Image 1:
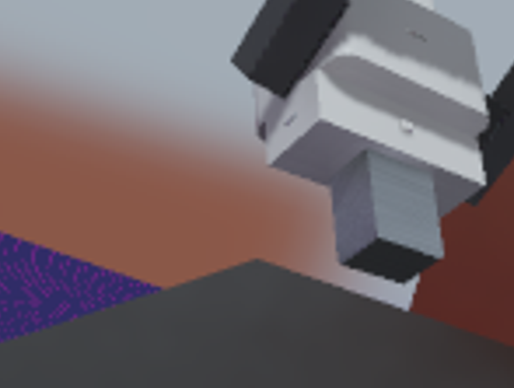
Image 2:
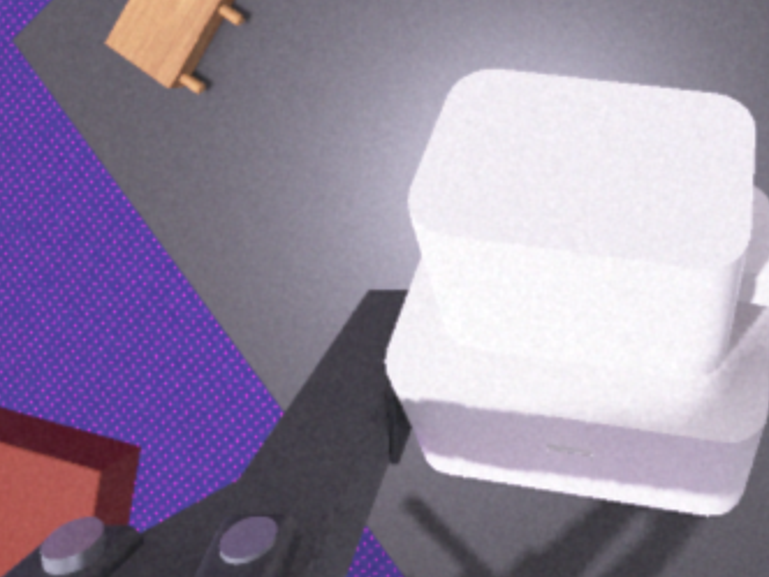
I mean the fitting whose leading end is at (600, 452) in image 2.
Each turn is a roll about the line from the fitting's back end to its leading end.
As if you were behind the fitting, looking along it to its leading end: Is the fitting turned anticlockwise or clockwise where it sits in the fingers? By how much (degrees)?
clockwise, 8.6 degrees
